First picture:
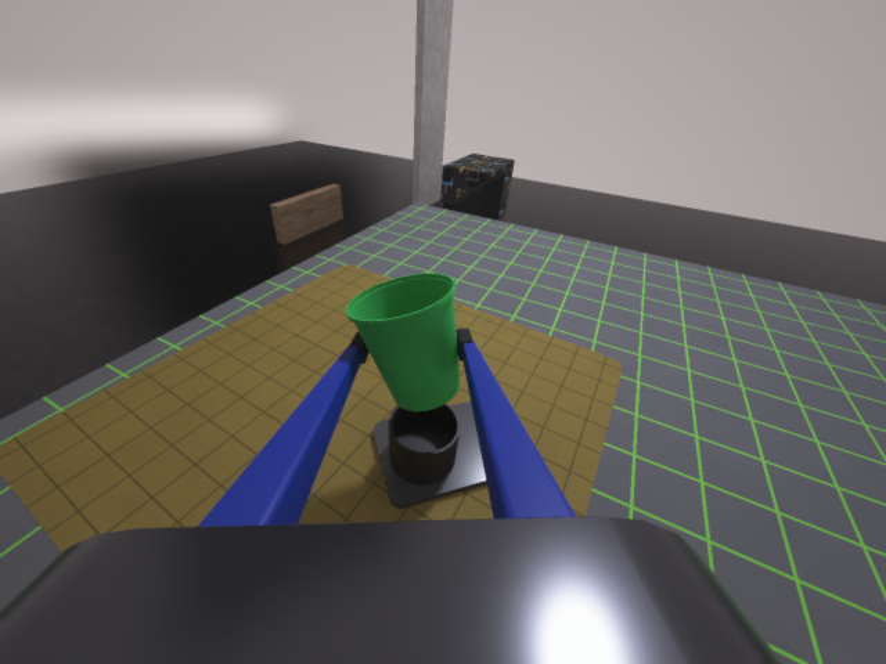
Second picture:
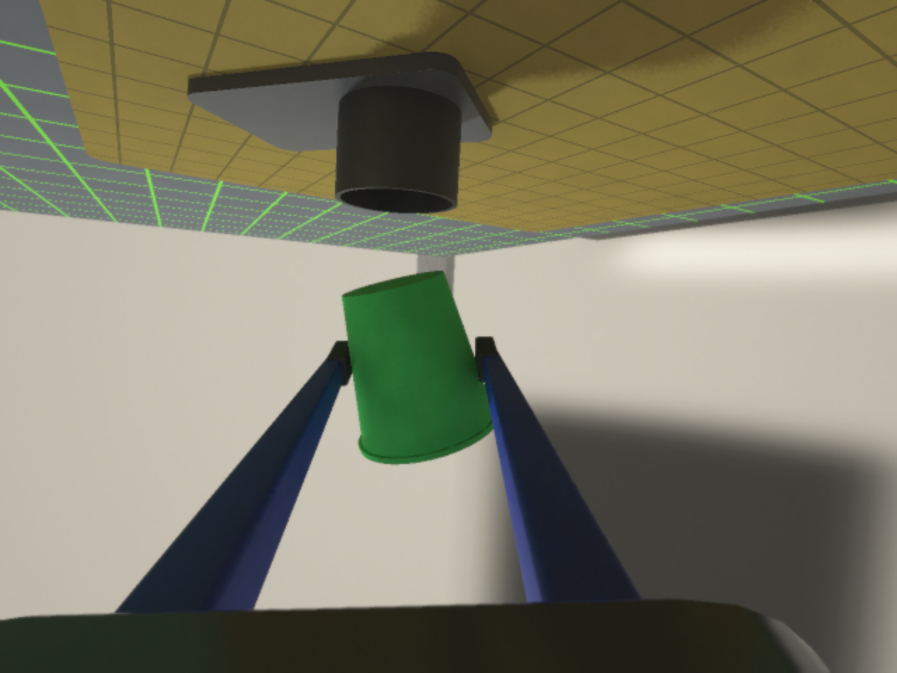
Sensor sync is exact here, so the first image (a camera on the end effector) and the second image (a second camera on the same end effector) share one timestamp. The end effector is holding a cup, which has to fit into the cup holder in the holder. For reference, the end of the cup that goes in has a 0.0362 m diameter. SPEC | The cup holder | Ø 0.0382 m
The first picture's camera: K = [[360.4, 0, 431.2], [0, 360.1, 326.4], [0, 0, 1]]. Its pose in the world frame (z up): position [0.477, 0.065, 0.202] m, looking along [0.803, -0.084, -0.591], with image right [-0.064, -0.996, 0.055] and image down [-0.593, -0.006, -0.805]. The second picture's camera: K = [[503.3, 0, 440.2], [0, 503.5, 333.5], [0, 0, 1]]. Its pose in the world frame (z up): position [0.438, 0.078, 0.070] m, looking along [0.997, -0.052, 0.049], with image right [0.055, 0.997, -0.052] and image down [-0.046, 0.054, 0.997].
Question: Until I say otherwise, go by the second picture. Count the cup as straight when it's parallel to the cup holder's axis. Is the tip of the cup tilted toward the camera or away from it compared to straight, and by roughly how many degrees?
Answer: Toward the camera, 8°
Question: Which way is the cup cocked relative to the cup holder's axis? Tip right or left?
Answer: Left
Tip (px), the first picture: (426,388)
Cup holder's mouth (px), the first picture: (424,423)
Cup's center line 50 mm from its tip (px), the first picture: (402,303)
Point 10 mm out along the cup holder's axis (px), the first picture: (425,411)
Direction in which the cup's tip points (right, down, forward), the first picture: [0.22, 0.87, 0.44]
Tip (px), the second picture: (393,283)
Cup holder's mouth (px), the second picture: (396,202)
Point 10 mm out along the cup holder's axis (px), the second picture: (395,231)
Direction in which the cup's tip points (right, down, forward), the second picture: [-0.22, -0.95, -0.21]
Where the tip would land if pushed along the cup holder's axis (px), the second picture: (396,202)
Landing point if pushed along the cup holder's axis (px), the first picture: (424,421)
